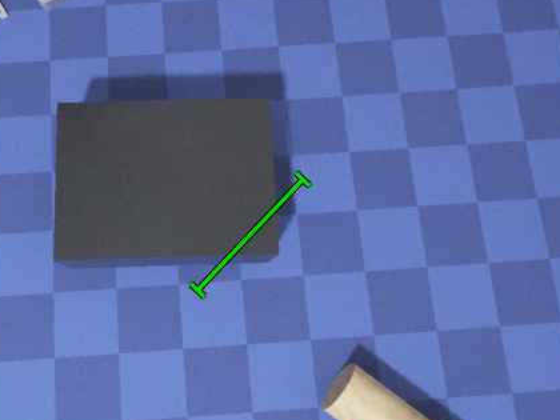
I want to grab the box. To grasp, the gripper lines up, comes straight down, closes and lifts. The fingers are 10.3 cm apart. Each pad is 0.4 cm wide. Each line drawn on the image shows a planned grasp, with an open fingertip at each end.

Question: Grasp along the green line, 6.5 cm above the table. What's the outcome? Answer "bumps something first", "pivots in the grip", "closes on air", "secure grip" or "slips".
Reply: closes on air
